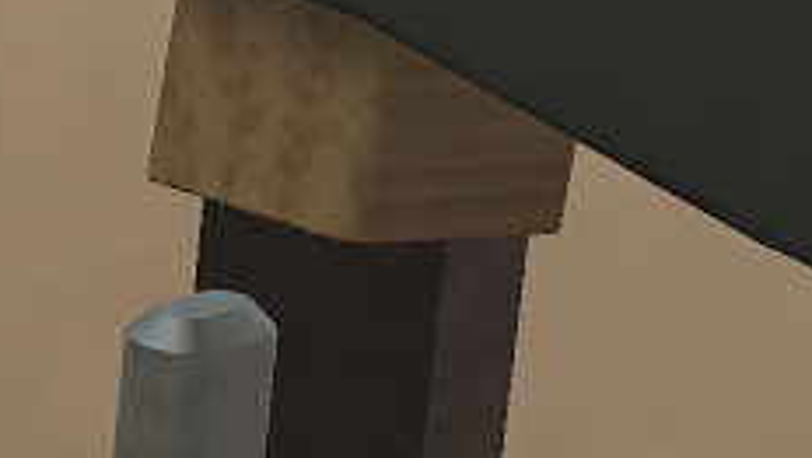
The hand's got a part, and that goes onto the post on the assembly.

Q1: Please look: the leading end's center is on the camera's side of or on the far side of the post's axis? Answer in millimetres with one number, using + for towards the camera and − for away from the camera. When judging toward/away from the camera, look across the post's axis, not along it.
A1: 7.0
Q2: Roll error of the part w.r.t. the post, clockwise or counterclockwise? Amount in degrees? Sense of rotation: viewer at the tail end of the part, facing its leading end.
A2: 0.0°
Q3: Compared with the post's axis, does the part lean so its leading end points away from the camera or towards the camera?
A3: Towards
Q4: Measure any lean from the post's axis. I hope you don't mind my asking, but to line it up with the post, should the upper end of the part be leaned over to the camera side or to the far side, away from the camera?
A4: Camera side
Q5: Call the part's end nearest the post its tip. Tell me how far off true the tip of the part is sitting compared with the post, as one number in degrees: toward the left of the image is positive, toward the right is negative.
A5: 3.8°
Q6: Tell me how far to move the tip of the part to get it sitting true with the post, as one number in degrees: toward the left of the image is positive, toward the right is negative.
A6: -3.8°
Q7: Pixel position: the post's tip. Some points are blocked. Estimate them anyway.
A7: (203, 304)
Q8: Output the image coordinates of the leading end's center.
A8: (352, 206)
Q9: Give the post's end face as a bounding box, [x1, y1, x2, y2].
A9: [156, 290, 250, 318]
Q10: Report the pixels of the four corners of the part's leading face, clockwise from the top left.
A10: (137, 177), (354, 169), (568, 234), (351, 246)
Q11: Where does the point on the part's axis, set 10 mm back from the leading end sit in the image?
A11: (376, 70)
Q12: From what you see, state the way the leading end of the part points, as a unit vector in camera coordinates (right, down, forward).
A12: [-0.13, 0.97, 0.19]
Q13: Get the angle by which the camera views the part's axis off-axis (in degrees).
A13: 80.0°
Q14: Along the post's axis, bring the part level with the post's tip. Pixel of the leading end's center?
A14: (337, 349)
